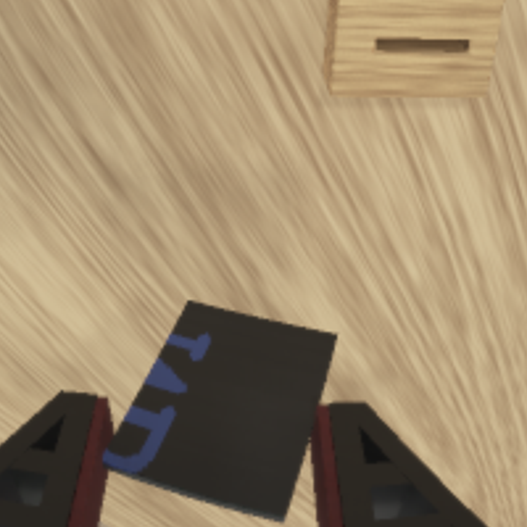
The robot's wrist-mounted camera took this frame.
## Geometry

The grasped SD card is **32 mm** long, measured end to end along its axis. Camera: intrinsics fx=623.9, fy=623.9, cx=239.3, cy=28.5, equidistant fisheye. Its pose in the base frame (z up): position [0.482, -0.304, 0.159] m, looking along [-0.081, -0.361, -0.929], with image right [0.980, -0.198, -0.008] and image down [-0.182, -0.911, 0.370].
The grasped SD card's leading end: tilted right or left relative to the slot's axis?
right
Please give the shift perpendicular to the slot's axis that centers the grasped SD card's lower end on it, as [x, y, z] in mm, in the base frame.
[44.9, 4.8, 0.0]
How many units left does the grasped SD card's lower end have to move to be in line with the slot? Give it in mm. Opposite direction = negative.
-45
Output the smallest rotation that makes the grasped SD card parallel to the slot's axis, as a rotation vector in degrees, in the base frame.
[3, 17, 0]
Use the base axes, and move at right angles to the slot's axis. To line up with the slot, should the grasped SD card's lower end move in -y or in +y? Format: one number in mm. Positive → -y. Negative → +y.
-5
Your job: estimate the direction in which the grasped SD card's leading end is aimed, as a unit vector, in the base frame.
[0.28, -0.05, -0.96]
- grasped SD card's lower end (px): [261, 321]
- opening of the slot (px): [423, 46]
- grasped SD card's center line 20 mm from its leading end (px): [220, 422]
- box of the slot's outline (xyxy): [375, 38, 470, 53]
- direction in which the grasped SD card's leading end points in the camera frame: [0.30, -0.36, 0.89]
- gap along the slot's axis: 76 mm
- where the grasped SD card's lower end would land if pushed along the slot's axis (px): [255, 94]
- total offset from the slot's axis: 45 mm
